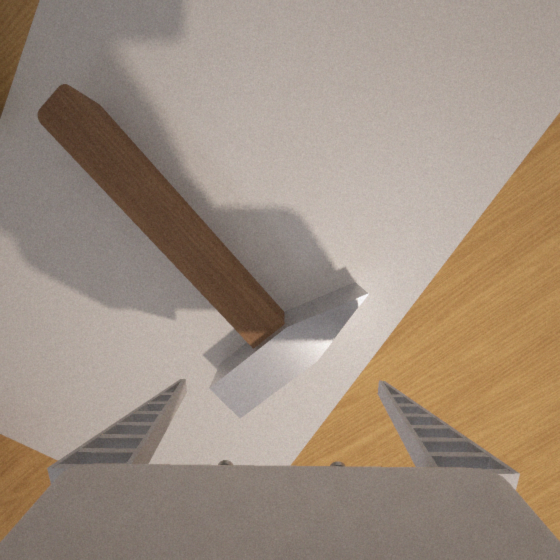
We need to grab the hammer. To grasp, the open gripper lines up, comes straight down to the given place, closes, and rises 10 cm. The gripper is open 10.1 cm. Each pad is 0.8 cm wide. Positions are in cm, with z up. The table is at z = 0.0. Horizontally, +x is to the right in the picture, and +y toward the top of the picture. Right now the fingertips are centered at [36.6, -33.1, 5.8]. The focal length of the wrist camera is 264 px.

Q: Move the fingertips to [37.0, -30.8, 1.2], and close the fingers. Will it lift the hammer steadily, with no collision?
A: No

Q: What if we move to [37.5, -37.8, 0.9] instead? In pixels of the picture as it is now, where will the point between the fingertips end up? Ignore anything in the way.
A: [294, 401]

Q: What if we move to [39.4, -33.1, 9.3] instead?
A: [351, 439]

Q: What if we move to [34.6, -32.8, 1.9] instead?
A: [251, 347]

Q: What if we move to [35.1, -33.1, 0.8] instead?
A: [261, 342]

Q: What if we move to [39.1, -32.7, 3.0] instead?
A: [321, 353]

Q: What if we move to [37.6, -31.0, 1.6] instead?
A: [297, 319]

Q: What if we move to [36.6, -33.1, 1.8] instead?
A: [282, 349]
